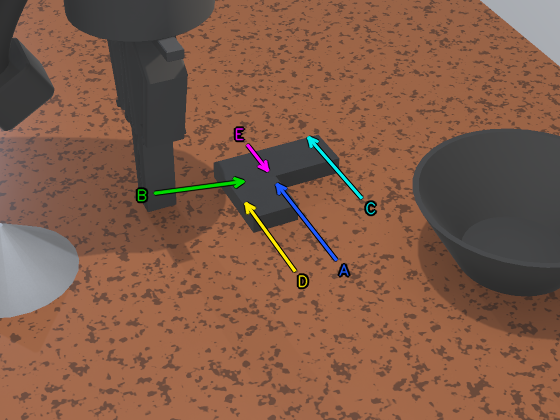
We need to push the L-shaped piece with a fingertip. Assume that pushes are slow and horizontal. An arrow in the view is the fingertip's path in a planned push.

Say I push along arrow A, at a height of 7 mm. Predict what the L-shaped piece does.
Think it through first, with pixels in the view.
The push goes from (335, 259) to (277, 184).
In the view, it goes mostly up.
The center of mass is at (273, 178).
The push's line passes through the center of mass.
Pushing up, through the center of mass, slides it with almost no turn.
Answer: It slides along with almost no turn.
